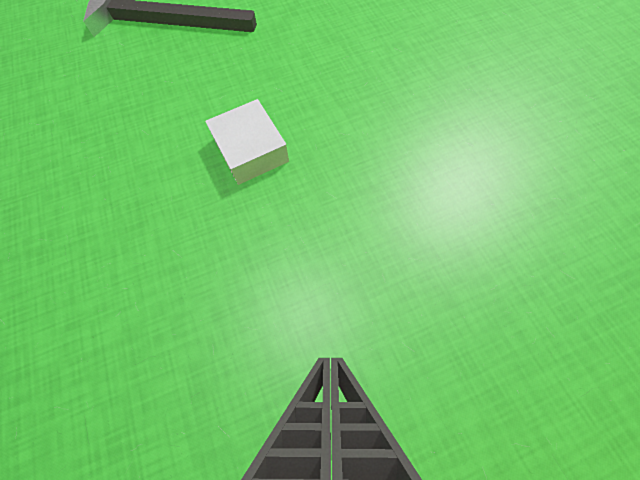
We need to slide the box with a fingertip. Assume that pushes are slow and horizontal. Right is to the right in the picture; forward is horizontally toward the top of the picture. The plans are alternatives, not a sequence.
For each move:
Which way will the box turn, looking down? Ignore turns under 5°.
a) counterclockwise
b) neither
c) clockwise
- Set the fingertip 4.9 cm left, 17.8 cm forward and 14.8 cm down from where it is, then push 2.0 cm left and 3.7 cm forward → a
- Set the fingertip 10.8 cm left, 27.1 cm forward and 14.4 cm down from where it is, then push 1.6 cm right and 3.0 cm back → b
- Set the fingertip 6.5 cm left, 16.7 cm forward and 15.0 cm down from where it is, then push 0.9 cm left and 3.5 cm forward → b
